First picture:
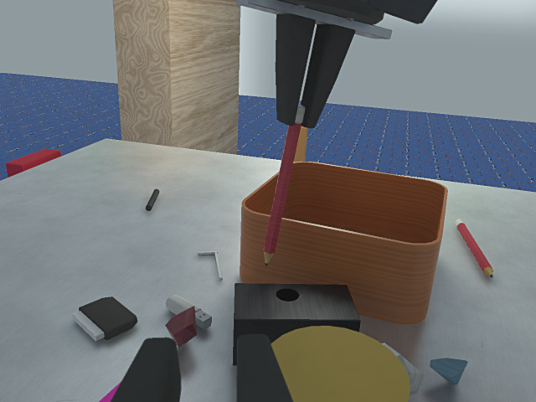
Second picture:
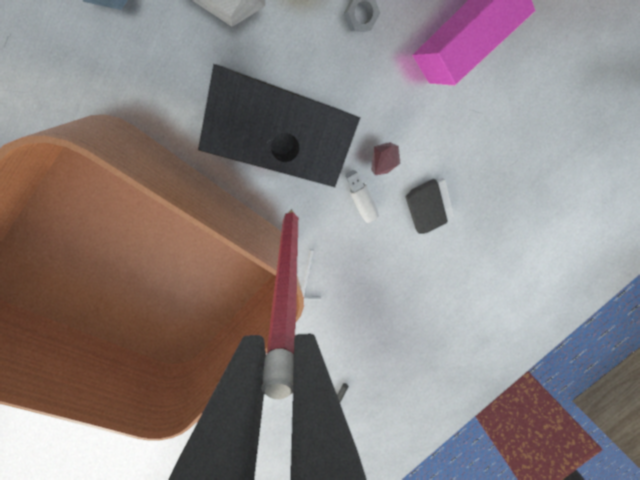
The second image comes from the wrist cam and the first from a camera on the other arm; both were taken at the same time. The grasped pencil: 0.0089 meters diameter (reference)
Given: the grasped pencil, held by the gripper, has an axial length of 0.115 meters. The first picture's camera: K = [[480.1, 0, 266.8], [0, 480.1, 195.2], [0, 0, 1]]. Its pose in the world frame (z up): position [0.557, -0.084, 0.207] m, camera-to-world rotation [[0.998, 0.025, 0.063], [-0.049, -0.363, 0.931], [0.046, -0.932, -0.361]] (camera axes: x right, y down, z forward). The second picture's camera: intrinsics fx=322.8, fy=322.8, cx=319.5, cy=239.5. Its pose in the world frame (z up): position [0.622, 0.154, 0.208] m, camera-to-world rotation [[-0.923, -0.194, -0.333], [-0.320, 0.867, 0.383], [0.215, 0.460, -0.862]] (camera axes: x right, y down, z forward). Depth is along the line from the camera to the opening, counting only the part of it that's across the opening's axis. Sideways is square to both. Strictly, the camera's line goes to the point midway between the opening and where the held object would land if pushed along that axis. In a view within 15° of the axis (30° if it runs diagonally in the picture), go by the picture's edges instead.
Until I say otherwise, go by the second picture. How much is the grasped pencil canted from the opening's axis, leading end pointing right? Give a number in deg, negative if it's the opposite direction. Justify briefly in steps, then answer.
Leading end at (291, 209)
50 mm back along its center line: (287, 258)
If it were straight, that would be at (307, 252)
The difference has a component of 19.9 px left
At about 2.27 px/mm, that's 19.9 / 2.27 = 8.8 mm
Its tail end leans asin(8.8 / 50) = 10° that way, so its leading end points right
So: 10

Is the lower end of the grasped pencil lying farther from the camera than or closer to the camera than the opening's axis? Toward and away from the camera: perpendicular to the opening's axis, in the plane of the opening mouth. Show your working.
The second picture: leading end at (291, 209), opening at (285, 147)
The first picture: leading end at (265, 266), opening at (287, 294)
Let g be the gap along the axis, d the offset away from the second picture's camera, and s the offset to the right in the second picture
s ≈ -10.6 mm
In the second picture it looks 31.0 mm out along the axis: 0.24 g + 0.96 d + 0.12 s = 31.0
In the first picture it looks 18.5 mm out along the axis: 0.84 g + 0.37 d - 0.39 s = 18.5
Solving: g = 2.6 mm, d = 33.0 mm
So: Farther
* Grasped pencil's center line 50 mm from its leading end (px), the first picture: (279, 199)
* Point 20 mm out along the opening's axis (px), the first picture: (289, 267)
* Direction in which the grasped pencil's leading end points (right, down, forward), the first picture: [-0.19, 0.95, 0.26]
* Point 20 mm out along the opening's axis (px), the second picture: (290, 156)
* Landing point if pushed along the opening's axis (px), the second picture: (290, 208)
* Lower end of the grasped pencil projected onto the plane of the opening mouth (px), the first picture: (265, 269)

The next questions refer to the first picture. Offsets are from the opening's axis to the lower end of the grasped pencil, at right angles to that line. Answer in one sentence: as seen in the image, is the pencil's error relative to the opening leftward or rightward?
Its error is leftward.

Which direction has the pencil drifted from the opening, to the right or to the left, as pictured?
It has drifted to the left.
